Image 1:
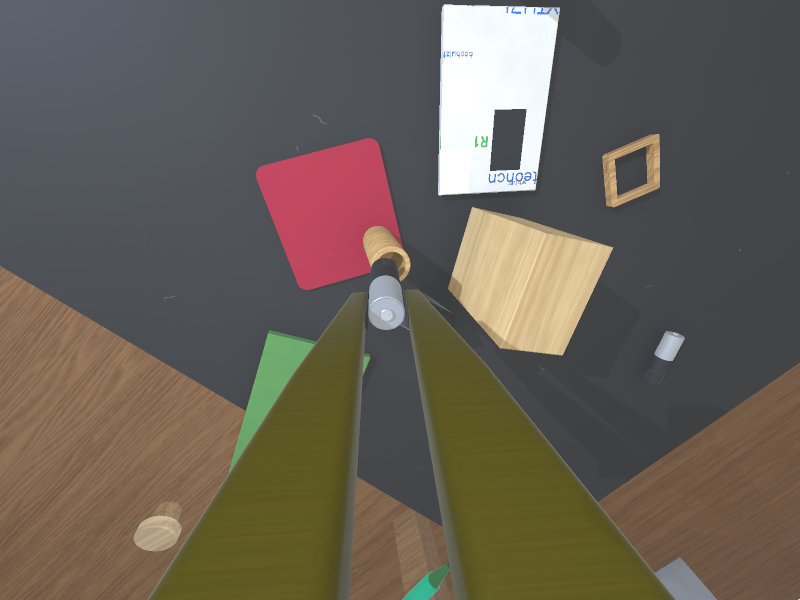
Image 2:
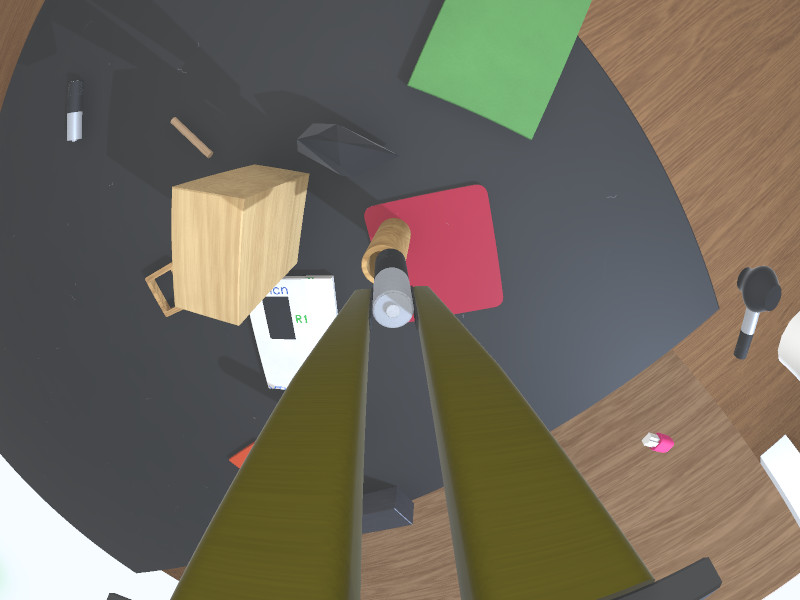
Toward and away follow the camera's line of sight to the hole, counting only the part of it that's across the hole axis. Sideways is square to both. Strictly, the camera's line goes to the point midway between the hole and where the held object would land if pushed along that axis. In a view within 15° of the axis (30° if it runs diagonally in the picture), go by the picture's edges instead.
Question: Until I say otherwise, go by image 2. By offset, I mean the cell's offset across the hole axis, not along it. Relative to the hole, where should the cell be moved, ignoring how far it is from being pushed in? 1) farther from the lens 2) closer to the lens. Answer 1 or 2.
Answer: 1

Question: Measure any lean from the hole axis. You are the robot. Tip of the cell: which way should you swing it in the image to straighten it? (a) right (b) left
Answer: a

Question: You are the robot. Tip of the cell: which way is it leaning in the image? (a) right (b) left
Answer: b

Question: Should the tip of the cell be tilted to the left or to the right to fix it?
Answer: The tip should be tilted to the right.

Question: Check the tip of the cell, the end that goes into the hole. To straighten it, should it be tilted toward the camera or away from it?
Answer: Toward the camera

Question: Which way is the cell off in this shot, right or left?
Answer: It's off to the right.
